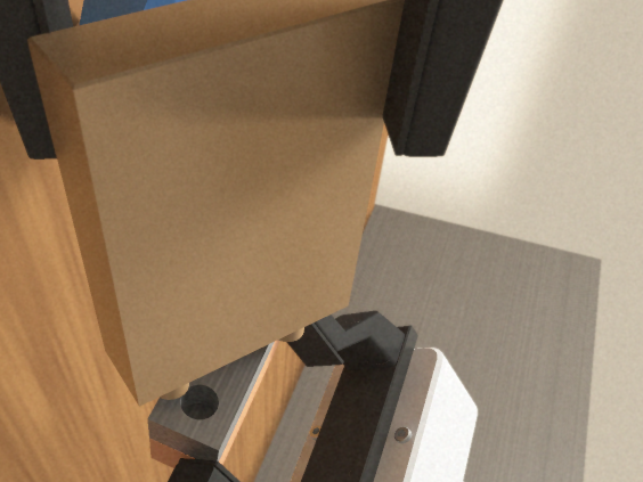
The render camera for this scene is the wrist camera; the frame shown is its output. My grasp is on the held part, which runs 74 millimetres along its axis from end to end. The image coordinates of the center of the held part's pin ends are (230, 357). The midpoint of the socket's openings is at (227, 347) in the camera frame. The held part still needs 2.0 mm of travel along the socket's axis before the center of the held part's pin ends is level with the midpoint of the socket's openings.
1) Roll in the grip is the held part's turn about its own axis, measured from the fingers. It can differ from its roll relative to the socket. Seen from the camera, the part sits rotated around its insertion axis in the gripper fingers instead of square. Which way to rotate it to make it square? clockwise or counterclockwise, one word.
clockwise
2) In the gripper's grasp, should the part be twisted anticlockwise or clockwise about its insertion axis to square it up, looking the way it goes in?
Clockwise
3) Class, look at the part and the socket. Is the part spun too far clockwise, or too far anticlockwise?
clockwise
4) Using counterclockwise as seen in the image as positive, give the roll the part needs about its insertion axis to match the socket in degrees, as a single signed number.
36
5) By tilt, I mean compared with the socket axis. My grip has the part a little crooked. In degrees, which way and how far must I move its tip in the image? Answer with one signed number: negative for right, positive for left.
6°
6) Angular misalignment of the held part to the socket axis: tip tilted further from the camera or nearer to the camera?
nearer
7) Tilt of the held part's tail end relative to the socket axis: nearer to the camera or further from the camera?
further
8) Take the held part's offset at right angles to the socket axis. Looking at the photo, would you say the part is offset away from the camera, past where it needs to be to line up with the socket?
No
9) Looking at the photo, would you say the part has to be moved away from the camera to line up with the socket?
Yes
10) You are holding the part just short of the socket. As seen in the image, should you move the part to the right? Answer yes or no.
No
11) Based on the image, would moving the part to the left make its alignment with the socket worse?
No
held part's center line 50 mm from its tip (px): (228, 166)
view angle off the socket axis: 31°
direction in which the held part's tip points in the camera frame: [0.01, 0.67, 0.74]
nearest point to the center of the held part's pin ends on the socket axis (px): (228, 343)
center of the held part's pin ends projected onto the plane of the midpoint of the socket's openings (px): (230, 361)
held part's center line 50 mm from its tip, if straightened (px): (255, 199)
